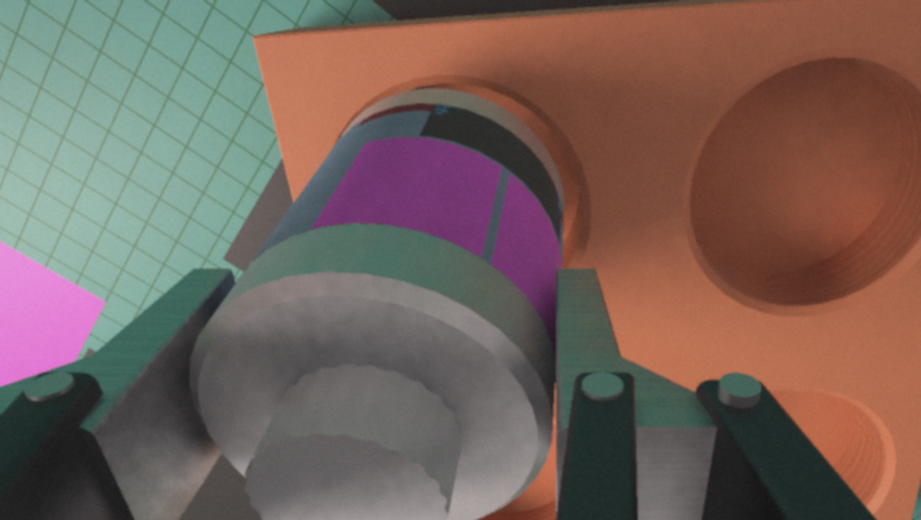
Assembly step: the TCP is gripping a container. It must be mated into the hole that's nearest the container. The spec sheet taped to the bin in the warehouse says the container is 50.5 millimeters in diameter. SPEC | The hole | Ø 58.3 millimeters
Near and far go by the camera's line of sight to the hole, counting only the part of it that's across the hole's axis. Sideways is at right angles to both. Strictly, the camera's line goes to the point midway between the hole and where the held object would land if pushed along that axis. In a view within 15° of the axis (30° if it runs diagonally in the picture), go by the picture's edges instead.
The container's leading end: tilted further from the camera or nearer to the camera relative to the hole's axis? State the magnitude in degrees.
Nearer, 11°
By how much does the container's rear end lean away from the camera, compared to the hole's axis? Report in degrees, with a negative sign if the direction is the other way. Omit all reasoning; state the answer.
11
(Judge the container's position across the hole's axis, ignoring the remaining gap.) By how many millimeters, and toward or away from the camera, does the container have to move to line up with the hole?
5 mm away from the camera.
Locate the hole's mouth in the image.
(457, 216)
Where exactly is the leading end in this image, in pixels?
(448, 202)
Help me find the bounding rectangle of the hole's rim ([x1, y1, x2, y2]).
[331, 85, 582, 327]
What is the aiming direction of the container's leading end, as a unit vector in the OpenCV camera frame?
[0.04, -0.63, 0.78]
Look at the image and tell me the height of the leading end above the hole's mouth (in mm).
9 mm
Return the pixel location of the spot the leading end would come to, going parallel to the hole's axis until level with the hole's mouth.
(454, 191)
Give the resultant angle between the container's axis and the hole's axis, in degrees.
11°
